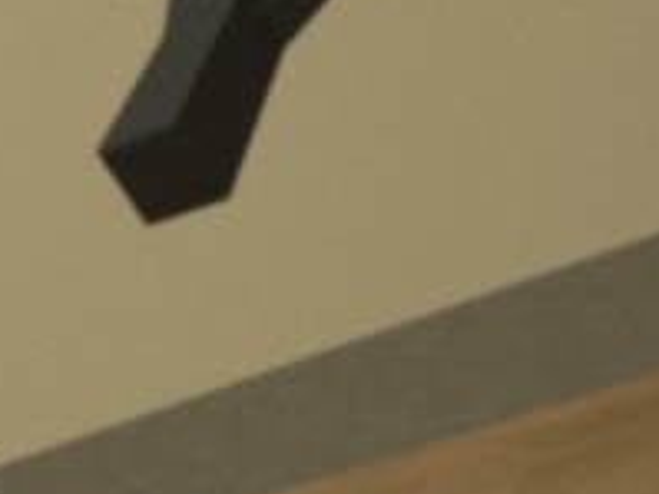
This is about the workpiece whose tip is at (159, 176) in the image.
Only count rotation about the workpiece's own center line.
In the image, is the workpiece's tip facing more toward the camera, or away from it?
toward

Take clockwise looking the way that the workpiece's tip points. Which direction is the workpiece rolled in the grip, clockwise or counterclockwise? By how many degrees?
clockwise, 6°
